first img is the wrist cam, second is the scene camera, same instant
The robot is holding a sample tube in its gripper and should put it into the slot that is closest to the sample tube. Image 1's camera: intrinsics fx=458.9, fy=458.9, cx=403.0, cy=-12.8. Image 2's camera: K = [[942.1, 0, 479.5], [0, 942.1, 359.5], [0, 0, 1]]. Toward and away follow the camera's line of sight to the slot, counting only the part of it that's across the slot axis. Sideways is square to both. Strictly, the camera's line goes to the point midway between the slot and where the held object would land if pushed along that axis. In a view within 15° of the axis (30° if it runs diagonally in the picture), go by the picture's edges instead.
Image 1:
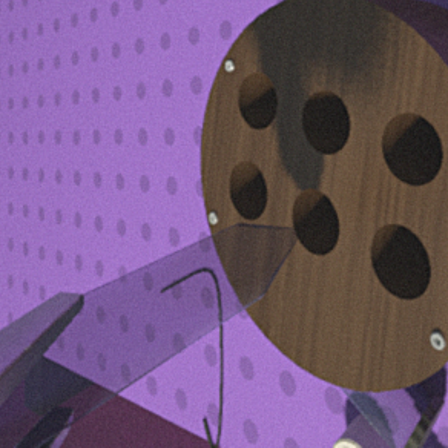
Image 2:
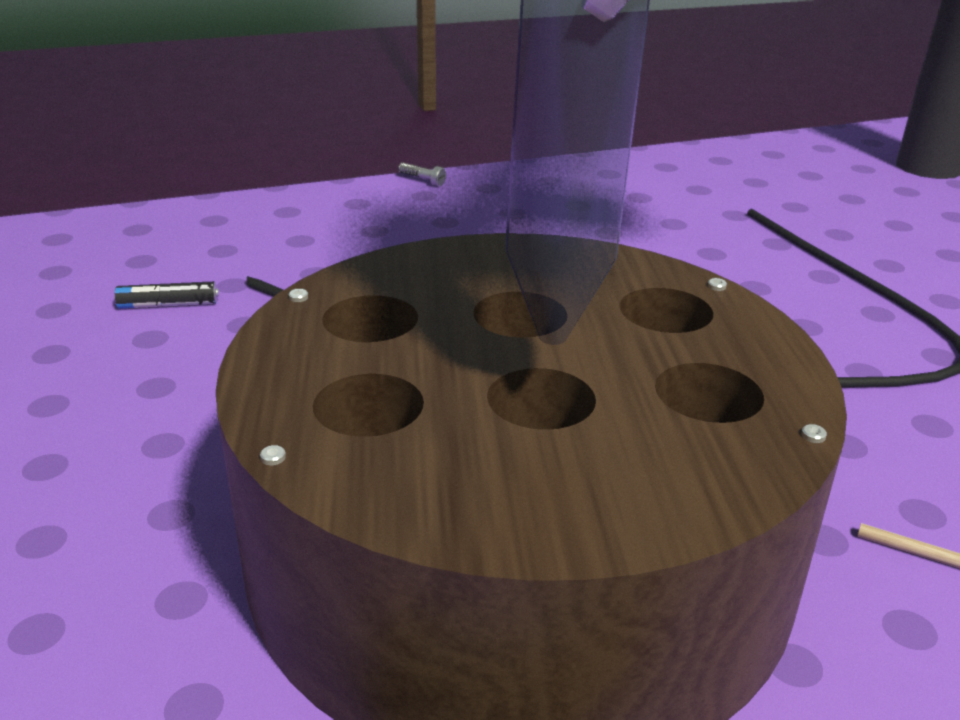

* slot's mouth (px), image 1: [315, 221]
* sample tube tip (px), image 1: [291, 236]
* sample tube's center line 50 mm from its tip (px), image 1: [187, 294]
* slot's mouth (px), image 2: [541, 397]
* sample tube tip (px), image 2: [552, 338]
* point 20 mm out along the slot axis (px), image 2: [545, 333]
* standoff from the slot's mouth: 17.8 mm
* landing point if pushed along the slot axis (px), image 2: [548, 394]
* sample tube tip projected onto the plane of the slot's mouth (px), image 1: [318, 220]
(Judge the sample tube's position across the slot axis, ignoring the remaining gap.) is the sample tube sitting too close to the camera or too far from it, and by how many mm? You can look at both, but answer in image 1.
too close to the camera, 2.6 mm
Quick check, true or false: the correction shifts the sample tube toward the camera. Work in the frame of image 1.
False
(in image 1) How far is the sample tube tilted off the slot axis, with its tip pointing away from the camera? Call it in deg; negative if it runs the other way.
2
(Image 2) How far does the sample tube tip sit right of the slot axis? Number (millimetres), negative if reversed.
2.0
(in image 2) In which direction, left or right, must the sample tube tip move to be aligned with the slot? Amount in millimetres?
left, 2.0 mm
